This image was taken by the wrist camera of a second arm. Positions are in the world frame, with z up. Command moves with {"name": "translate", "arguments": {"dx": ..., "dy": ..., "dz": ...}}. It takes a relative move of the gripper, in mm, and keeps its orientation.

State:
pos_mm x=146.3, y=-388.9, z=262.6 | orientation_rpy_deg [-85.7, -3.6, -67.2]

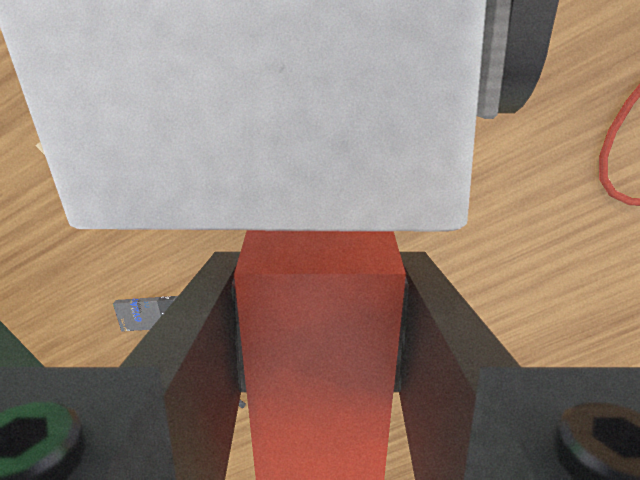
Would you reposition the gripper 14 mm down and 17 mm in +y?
{"name": "translate", "arguments": {"dx": 0.0, "dy": 17.0, "dz": -14.0}}
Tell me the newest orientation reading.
[-85.7, -3.6, -67.2]
